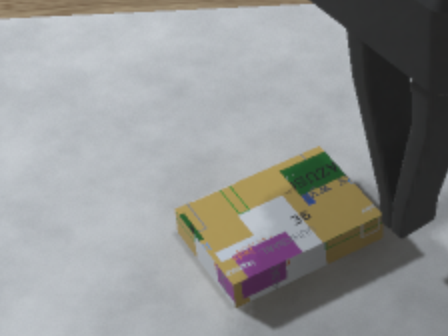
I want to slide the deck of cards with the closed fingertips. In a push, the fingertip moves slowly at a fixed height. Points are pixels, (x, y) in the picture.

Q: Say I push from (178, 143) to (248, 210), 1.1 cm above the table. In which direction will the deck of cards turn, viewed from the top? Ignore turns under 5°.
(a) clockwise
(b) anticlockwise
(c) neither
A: b
